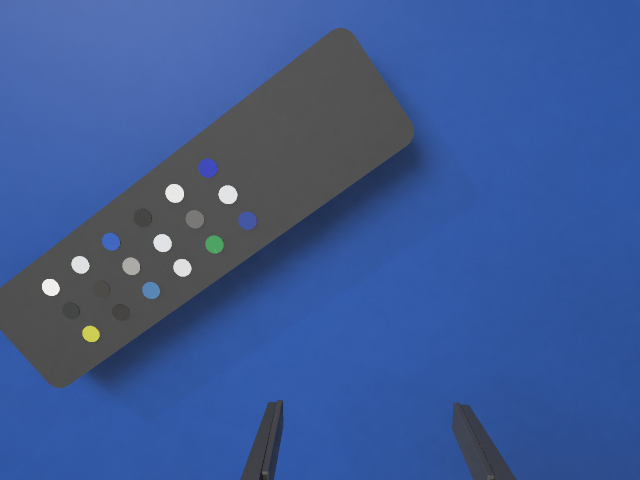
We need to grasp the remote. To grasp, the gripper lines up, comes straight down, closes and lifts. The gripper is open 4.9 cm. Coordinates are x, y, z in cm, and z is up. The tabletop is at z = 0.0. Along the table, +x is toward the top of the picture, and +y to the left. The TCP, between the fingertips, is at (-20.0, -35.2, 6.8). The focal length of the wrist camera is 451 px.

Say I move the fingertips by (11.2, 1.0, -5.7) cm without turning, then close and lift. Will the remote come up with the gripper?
No.
